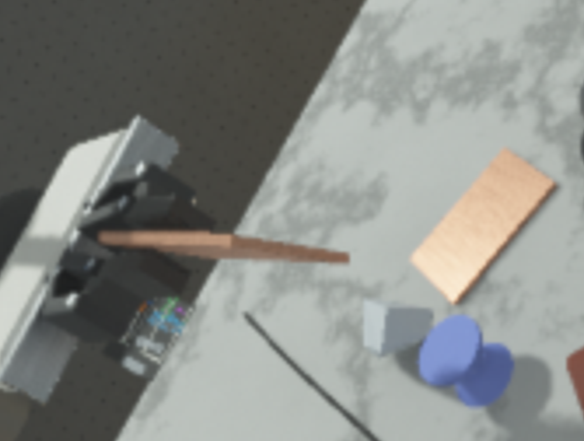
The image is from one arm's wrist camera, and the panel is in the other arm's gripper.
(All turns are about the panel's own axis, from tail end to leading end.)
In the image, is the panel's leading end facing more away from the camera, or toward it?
Toward
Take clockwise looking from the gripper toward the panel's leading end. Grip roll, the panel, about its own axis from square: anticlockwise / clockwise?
Clockwise
